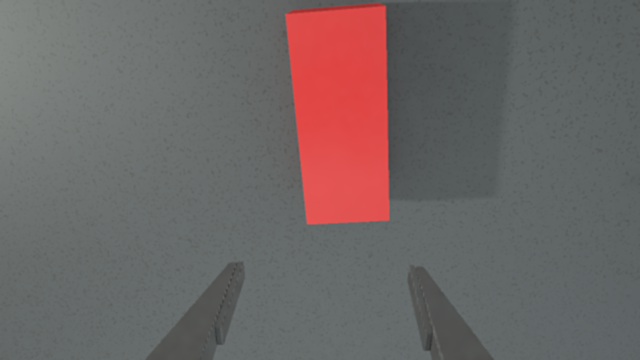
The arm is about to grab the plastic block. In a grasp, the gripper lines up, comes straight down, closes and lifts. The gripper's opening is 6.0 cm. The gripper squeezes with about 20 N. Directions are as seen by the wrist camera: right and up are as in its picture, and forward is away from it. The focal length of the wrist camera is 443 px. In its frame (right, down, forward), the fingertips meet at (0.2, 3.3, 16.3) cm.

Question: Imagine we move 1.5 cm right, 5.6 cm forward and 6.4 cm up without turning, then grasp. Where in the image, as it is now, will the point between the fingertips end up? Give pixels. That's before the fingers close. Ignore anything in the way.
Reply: (353, 119)

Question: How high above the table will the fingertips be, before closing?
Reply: 2.1 cm

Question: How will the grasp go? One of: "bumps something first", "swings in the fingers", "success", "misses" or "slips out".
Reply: success

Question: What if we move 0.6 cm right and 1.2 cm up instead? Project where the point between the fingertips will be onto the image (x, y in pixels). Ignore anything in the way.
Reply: (342, 238)

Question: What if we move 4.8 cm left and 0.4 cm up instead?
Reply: (195, 259)

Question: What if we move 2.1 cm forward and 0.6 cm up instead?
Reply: (325, 246)

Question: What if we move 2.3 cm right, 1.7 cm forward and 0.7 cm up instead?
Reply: (382, 244)

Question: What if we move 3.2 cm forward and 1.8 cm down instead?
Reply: (324, 297)

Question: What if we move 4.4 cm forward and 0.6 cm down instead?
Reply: (324, 263)

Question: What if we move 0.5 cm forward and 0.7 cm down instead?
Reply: (325, 286)
